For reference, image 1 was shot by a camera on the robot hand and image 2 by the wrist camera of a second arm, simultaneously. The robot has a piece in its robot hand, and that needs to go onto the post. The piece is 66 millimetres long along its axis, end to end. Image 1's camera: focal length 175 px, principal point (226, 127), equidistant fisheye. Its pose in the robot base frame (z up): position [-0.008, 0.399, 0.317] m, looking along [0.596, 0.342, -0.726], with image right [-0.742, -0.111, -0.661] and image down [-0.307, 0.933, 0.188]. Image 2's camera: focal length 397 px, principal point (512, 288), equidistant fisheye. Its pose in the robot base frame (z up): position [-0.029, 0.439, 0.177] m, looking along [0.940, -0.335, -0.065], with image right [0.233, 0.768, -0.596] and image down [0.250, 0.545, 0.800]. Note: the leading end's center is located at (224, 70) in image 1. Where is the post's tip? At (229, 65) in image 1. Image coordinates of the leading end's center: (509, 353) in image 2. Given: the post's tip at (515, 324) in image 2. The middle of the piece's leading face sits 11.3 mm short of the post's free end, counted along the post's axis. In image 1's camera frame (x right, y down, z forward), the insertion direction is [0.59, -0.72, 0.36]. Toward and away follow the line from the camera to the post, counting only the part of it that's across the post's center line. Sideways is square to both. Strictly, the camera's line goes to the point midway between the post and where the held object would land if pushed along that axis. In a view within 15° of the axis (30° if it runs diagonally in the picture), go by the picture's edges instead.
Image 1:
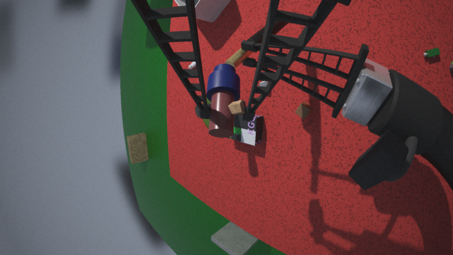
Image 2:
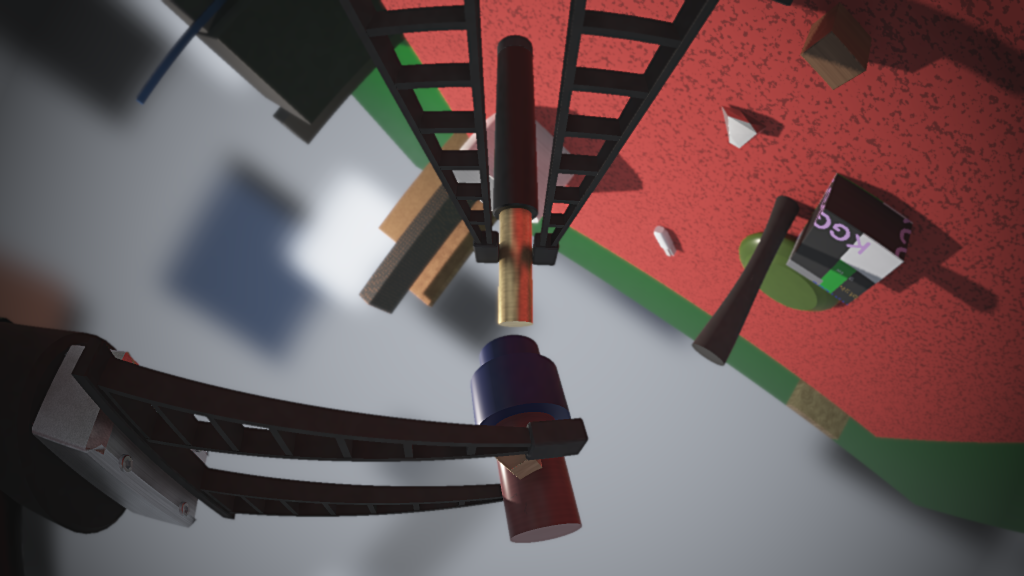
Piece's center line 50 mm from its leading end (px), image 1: (222, 116)
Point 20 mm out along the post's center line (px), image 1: (217, 77)
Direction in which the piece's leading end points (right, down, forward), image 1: [0.04, -0.92, 0.39]
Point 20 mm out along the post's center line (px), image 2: (515, 378)
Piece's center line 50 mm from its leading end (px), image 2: (535, 484)
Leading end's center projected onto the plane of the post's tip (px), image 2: (509, 323)
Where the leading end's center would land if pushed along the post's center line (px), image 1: (231, 64)
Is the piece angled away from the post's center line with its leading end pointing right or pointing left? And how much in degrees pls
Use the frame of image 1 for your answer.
Left, 30.6°
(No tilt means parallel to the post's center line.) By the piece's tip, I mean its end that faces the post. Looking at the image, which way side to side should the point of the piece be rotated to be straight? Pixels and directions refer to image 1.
Right
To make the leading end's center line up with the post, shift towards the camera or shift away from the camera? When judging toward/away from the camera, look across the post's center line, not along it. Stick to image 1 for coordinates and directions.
Away
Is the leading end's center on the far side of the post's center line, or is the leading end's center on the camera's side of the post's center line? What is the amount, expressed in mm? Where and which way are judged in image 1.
Camera's side, 3.4 mm
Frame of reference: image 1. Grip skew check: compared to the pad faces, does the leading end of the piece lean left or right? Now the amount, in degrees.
0.0°
